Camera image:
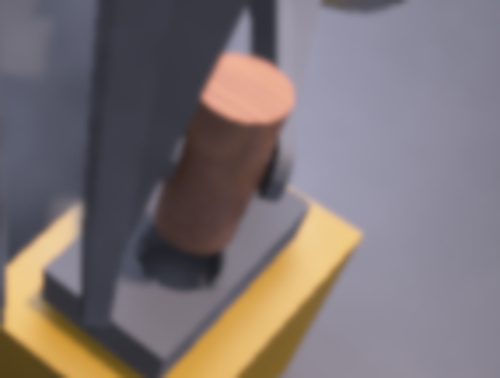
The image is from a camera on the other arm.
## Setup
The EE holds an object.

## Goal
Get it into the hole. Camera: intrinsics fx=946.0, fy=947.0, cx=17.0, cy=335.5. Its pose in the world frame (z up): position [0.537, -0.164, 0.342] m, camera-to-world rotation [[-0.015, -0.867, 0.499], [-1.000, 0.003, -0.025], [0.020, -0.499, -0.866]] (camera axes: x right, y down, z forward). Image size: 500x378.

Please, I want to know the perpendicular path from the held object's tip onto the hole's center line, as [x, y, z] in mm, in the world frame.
[-3.0, 2.5, 0.0]

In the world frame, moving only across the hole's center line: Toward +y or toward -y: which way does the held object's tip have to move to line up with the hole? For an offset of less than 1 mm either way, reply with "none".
+y

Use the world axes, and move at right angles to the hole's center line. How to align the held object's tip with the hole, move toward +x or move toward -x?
-x

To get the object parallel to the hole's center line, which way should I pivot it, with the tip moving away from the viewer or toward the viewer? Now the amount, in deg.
away, 6 degrees

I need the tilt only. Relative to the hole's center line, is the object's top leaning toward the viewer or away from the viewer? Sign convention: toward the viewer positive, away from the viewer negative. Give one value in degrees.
-6

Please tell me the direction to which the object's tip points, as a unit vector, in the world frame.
[-0.08, 0.08, -0.99]

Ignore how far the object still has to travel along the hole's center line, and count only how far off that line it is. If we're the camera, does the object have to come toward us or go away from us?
toward us

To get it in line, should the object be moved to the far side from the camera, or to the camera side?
To the camera side, 3.7 mm.

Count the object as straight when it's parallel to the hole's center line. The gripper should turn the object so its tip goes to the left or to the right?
So the tip goes to the right.

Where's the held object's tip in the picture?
(195, 220)

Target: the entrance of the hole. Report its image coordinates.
(180, 253)

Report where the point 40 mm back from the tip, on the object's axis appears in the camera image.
(234, 115)

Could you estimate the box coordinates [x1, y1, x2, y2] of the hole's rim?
[137, 219, 223, 289]

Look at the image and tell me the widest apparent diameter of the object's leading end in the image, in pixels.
86 px

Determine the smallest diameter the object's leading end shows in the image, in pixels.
62 px

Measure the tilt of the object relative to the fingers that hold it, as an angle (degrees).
92 degrees

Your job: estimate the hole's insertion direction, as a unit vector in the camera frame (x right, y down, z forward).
[-0.02, 0.50, 0.87]

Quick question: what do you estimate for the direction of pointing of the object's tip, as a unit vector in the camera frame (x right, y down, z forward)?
[-0.10, 0.56, 0.82]

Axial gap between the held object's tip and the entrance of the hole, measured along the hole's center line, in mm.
12.4 mm

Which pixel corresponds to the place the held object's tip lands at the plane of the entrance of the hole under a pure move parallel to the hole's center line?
(187, 245)
